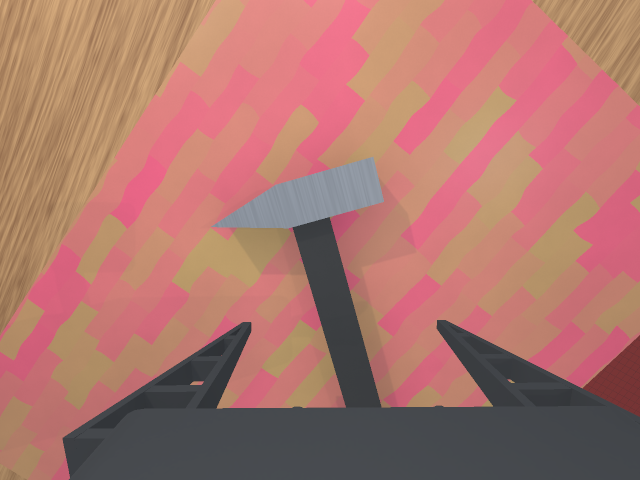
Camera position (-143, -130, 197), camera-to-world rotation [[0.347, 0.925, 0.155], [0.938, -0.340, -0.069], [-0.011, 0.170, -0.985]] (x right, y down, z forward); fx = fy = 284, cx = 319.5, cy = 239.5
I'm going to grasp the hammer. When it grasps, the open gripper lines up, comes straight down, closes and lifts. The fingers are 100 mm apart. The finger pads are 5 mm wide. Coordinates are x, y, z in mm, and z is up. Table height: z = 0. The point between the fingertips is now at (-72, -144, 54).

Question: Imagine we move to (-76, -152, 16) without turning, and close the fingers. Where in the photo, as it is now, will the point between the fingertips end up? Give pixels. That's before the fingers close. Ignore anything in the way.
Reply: (327, 297)

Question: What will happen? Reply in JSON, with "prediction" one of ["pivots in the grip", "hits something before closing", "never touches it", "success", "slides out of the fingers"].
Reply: {"prediction": "pivots in the grip"}

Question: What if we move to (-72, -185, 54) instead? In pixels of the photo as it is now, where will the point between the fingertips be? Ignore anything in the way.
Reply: (273, 349)

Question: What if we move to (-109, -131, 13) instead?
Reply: (339, 240)

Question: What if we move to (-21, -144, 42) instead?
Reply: (370, 389)

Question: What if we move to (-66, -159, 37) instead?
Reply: (321, 328)
